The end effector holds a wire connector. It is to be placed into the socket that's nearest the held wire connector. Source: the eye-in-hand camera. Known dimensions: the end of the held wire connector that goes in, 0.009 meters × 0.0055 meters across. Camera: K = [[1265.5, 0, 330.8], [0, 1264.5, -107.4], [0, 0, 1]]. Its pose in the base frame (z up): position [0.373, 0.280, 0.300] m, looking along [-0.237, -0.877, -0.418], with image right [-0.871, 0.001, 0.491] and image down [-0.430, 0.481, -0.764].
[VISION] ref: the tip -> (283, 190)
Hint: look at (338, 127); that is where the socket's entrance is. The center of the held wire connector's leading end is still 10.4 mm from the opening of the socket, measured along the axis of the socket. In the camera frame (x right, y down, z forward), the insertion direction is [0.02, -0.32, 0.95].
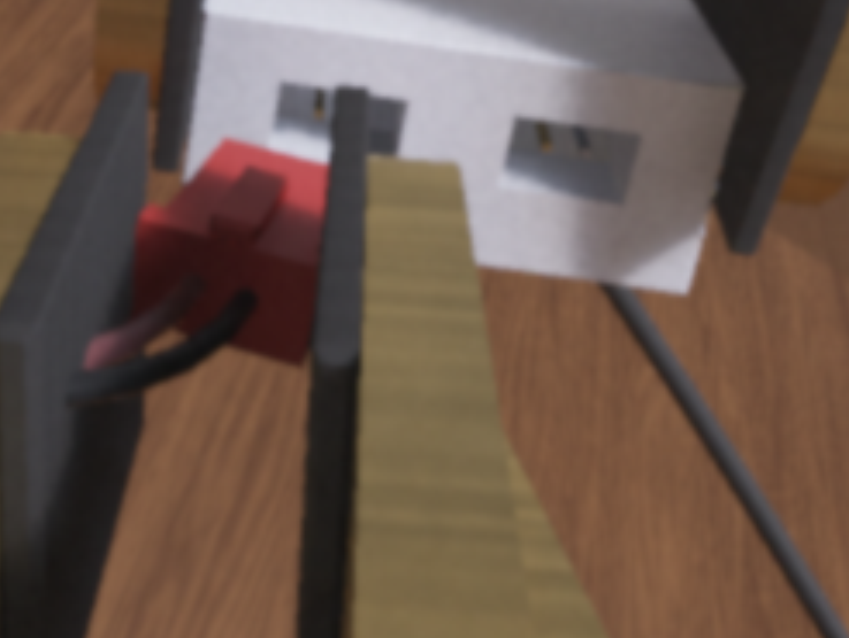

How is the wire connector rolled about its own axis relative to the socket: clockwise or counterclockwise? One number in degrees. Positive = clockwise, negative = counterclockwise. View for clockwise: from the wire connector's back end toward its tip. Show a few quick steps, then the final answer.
Across its tip, its midline runs from (218, 173) to (348, 208)
Matched to the socket, that would run from (218, 174) to (349, 206)
So it's rolled about 1° clockwise
=> 1
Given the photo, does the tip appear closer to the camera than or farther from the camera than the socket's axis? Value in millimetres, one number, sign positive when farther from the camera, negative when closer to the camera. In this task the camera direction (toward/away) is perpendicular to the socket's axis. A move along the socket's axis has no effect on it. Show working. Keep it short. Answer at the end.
Tip at (283, 190), socket at (338, 127)
Gap along the axis ≈ 10.4 mm
Pushed straight in, it lands at (291, 114)
Its miss has a component of 9.5 px closer to the camera
Scale that way ≈ 12.0 px/mm
Offset = 9.5 / 12.0 = 0.8 mm
=> -0.8
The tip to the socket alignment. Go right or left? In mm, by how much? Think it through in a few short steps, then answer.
Tip at (283, 190), socket at (338, 127)
Gap along the axis ≈ 10.4 mm
Pushed straight in, it lands at (291, 114)
Its miss has a component of 47.8 px left
Scale that way ≈ 13.5 px/mm
Offset = 47.8 / 13.5 = 3.5 mm
=> 3.5 mm right
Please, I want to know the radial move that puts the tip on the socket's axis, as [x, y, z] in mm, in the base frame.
[-3.5, 0.3, 0.8]
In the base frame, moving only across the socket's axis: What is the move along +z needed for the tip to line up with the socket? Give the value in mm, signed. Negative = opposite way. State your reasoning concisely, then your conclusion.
Move right ≈ 3.5 mm, along [-0.90, 0.03, 0.44]
Move farther from the camera ≈ 0.8 mm, along [-0.43, 0.17, -0.89]
z: 3.5 × 0.44 + 0.8 × -0.89 = 0.8 mm
=> 0.8
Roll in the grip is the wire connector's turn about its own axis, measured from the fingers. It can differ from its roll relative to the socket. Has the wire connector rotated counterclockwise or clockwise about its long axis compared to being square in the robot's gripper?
Clockwise
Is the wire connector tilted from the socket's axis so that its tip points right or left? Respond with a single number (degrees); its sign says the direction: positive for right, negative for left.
11
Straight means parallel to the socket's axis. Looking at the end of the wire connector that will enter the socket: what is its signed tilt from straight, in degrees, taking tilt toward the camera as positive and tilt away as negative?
-10°
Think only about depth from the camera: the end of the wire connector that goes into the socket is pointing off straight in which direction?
Away from the camera
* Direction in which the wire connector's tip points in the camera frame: [0.19, -0.14, 0.97]
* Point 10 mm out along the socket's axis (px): (336, 201)
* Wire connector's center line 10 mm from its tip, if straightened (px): (273, 283)
